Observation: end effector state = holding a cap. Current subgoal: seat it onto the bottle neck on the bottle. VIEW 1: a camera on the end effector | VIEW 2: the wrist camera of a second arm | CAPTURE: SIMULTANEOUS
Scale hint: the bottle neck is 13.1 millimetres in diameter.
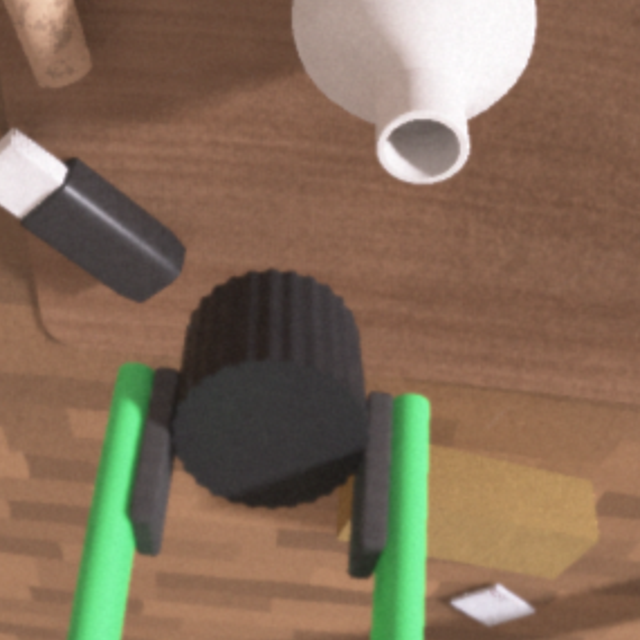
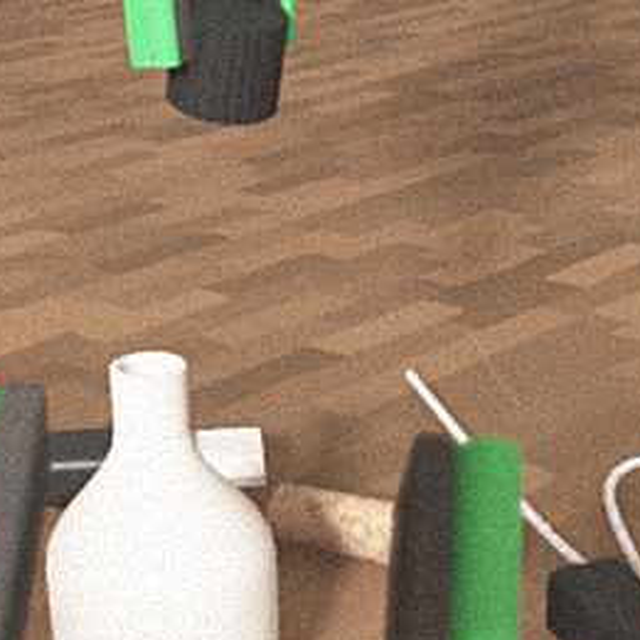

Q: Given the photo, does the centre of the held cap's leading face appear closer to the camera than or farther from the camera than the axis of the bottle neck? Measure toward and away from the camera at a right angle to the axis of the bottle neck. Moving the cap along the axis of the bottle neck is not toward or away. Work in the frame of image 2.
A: farther
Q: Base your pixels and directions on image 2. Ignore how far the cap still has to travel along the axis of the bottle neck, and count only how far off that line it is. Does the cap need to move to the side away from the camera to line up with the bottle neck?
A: No
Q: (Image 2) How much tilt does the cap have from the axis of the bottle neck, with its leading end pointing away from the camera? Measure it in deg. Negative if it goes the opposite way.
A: 12
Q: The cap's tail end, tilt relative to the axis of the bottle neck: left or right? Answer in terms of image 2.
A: right
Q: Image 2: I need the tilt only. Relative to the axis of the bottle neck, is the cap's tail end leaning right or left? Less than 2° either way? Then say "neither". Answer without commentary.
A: right
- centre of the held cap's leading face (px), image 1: (272, 343)
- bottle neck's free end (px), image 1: (422, 149)
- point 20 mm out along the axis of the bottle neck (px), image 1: (427, 244)
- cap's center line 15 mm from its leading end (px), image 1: (270, 435)
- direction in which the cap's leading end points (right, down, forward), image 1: [-0.03, -0.69, 0.72]
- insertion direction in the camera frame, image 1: [0.04, -0.84, 0.54]
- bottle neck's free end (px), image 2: (148, 364)
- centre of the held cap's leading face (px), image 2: (221, 101)
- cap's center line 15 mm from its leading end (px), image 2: (231, 12)
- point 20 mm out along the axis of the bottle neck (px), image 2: (140, 250)
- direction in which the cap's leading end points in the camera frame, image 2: [-0.14, 0.77, 0.63]
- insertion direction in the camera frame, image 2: [0.02, 0.88, 0.47]
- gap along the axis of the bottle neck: 41.5 mm
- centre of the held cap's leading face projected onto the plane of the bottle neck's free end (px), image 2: (232, 340)
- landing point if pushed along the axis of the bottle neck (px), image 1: (295, 118)
